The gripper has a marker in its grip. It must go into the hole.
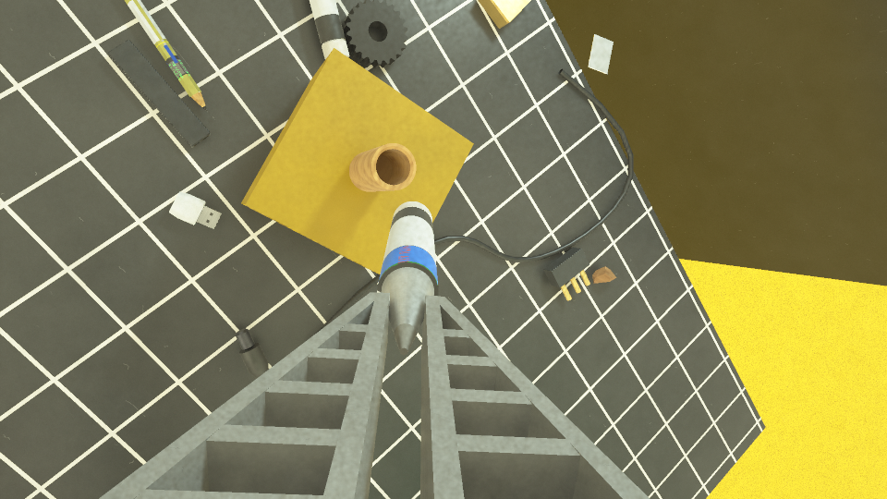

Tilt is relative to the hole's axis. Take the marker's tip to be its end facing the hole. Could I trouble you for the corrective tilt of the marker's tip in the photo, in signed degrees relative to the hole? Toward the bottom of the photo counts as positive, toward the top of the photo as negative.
+10°
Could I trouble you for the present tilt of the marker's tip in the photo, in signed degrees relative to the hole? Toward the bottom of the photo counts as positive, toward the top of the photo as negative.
-10°
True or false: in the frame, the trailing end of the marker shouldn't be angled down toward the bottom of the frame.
True
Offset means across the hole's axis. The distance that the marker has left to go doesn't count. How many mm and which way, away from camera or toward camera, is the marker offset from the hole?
3.3 mm toward the camera.
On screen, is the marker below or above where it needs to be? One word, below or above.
below
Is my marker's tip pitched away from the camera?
Yes.
